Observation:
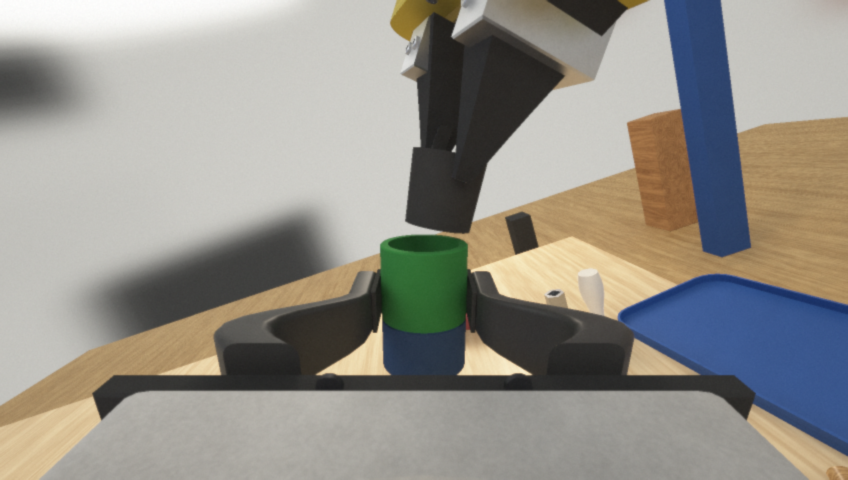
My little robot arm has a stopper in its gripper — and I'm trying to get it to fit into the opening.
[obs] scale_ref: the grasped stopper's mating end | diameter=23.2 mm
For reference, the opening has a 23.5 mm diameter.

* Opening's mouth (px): (424, 243)
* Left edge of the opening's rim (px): (388, 242)
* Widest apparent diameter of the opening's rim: 72 px
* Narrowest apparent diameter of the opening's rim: 17 px
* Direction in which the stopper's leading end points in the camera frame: [-0.17, 0.97, 0.17]
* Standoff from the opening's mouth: 4.8 mm
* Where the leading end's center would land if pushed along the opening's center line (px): (437, 240)
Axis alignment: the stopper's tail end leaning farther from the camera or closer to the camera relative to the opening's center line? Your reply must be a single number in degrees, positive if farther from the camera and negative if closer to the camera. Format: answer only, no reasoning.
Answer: 3
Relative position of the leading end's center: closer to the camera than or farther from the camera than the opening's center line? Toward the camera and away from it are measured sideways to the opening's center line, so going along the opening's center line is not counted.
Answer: Farther
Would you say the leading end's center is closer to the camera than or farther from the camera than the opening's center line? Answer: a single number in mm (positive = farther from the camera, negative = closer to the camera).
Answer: 4.0
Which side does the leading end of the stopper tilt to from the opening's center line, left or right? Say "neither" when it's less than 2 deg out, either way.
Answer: Left
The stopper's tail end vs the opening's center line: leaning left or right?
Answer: Right
